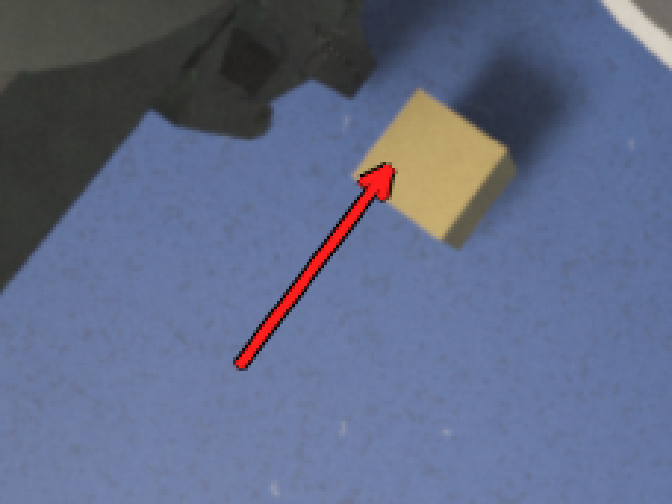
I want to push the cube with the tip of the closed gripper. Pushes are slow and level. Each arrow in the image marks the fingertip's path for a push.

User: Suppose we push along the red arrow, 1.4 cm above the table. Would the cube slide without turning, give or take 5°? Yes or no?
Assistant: No

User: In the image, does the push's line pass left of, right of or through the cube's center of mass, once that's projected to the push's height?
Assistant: Left of it

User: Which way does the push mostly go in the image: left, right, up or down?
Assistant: up

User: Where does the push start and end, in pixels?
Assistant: From [240, 364] to [387, 170]
